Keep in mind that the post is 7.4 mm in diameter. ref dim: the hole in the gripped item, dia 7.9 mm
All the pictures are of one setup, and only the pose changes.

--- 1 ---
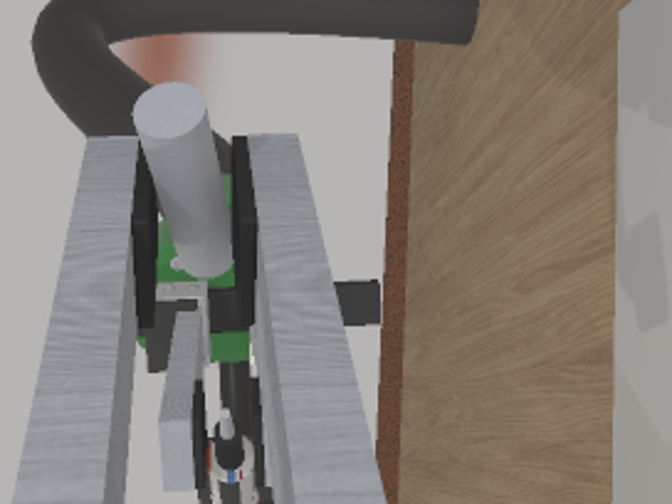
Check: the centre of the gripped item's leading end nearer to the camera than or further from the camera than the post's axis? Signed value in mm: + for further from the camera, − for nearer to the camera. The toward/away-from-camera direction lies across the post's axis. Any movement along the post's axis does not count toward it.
-0.1
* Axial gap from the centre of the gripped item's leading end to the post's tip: 68.6 mm

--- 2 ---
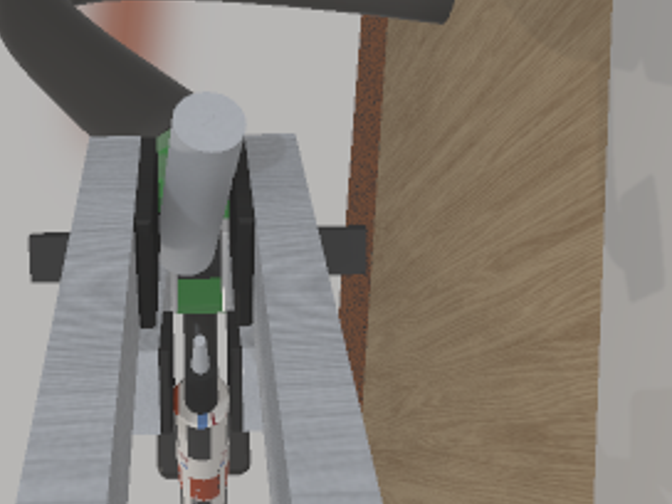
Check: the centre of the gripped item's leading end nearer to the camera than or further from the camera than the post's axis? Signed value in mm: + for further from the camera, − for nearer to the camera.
+1.5
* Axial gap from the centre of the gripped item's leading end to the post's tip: 30.4 mm

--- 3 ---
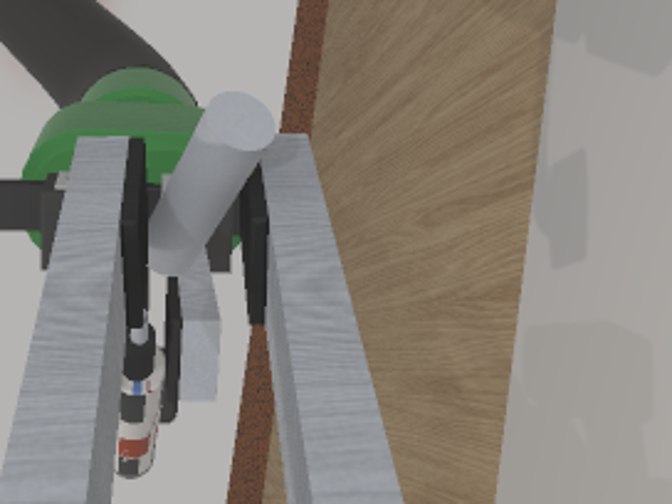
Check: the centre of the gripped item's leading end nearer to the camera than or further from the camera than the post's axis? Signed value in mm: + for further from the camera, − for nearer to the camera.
+0.4
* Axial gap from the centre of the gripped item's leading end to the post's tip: 25.5 mm

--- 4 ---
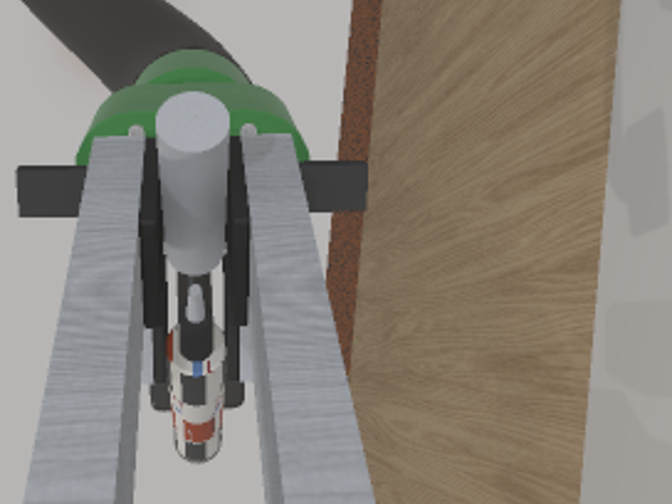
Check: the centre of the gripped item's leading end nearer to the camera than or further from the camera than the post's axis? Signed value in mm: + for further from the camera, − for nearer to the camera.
0.0
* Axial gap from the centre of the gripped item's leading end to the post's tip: 16.1 mm

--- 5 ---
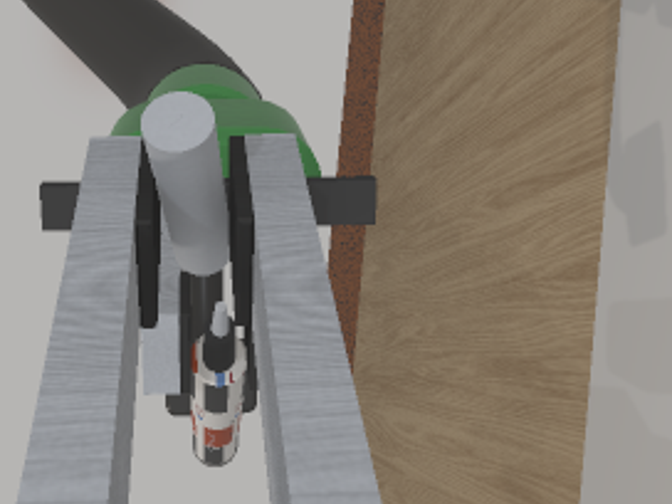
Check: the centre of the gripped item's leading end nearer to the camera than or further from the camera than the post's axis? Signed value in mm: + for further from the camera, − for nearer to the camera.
-2.0
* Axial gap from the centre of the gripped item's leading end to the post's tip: 28.2 mm

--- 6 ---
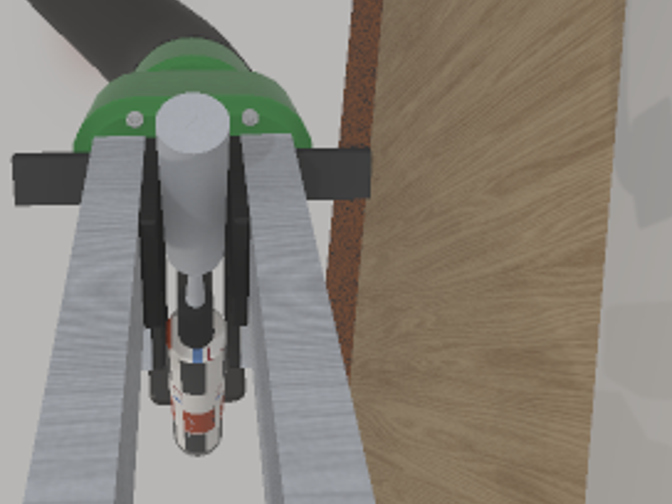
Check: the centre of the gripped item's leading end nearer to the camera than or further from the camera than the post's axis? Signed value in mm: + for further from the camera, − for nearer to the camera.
-0.2
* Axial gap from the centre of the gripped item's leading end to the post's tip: 9.2 mm

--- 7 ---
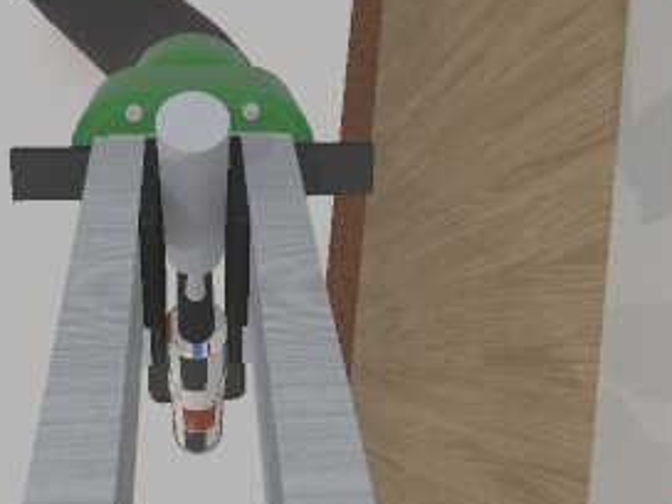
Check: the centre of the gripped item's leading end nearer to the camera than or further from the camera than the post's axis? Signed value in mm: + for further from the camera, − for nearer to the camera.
0.0
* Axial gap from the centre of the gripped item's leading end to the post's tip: 5.8 mm

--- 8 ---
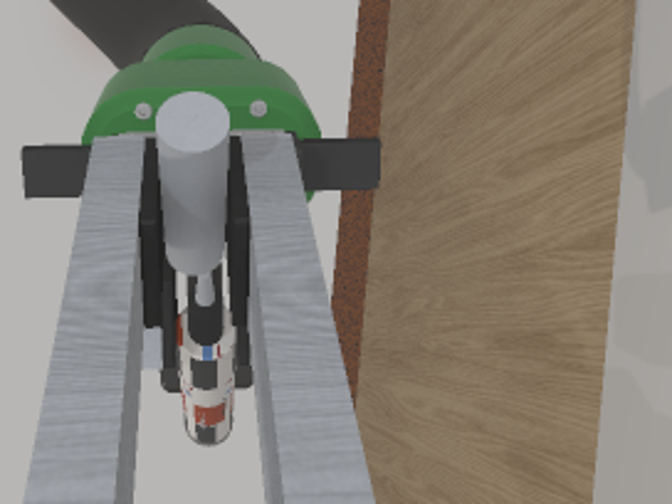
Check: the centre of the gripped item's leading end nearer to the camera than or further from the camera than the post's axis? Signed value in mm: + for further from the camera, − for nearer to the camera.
-0.1
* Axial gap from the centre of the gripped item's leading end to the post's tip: 9.9 mm
